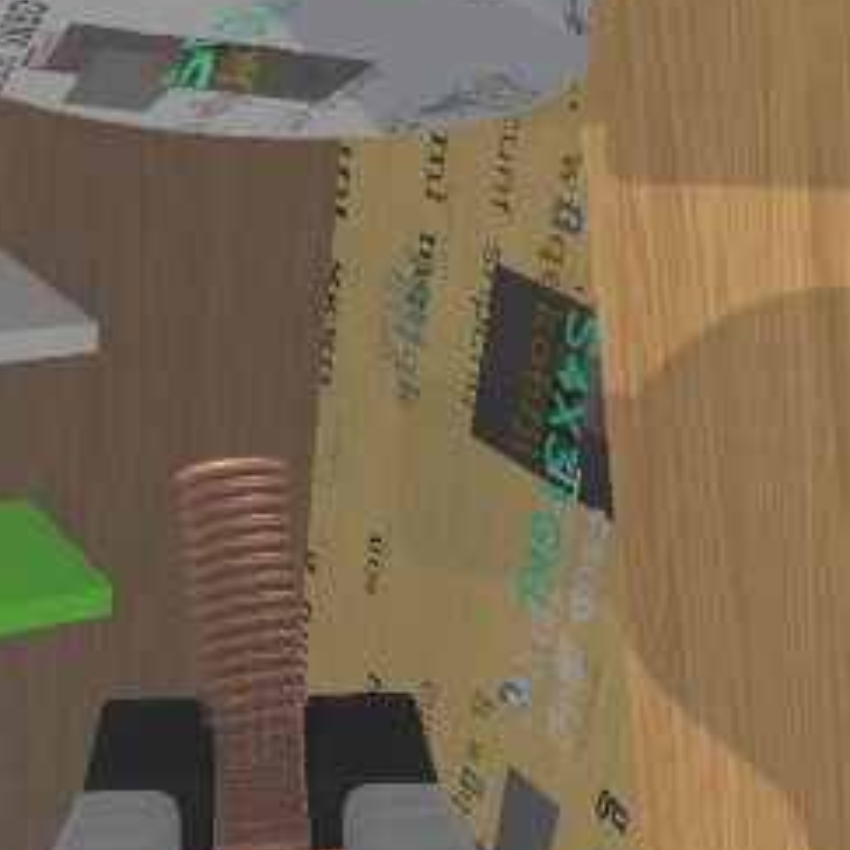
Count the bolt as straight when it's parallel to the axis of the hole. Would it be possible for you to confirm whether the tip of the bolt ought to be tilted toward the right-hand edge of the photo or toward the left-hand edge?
It ought to be tilted toward the right-hand edge.
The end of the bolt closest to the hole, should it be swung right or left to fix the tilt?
It should be swung right.
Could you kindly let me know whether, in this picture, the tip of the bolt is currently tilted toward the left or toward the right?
The tip is tilted toward the left.
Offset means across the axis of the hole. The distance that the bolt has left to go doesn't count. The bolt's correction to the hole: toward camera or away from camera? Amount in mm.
Toward camera, 5.2 mm.
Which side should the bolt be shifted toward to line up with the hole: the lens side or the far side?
the lens side
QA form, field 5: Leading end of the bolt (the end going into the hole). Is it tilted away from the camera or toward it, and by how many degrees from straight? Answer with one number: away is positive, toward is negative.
11.2°
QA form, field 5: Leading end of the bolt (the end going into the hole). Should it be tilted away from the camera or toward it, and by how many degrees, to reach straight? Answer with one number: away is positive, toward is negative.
-11.2°
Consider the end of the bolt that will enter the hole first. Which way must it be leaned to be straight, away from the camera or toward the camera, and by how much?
Toward the camera, 11.2°
